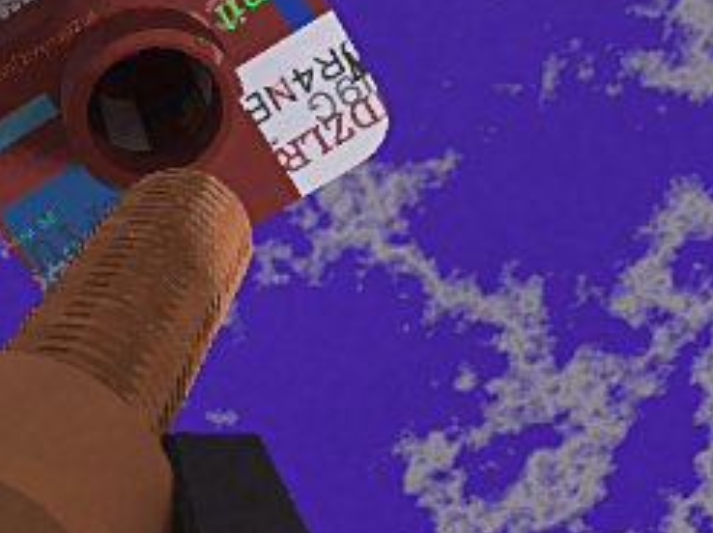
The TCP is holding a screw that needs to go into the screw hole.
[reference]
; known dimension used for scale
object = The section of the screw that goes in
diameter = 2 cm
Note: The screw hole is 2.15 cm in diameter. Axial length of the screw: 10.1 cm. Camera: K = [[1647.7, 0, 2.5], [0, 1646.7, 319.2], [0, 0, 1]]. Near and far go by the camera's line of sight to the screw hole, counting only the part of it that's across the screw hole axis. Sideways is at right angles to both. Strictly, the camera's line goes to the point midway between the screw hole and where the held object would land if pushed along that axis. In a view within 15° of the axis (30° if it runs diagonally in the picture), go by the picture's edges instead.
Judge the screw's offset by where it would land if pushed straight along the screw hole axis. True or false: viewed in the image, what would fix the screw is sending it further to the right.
True

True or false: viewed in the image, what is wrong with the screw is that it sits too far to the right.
False

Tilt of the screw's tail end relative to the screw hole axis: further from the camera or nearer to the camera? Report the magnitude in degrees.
Nearer, 13°

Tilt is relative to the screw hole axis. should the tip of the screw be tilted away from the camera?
no

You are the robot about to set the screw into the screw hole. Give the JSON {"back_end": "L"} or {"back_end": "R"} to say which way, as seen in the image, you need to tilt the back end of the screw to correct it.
{"back_end": "R"}

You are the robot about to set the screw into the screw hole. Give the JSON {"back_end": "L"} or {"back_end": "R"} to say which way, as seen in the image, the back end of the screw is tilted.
{"back_end": "L"}

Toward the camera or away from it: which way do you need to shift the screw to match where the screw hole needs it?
Toward

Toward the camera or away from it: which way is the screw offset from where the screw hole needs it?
Away
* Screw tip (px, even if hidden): [182, 235]
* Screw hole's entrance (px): [156, 116]
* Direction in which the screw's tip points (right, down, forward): [0.29, -0.35, 0.89]
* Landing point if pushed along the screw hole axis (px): [146, 132]
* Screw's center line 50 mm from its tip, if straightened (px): [249, 429]
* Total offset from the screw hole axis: 3.1 mm
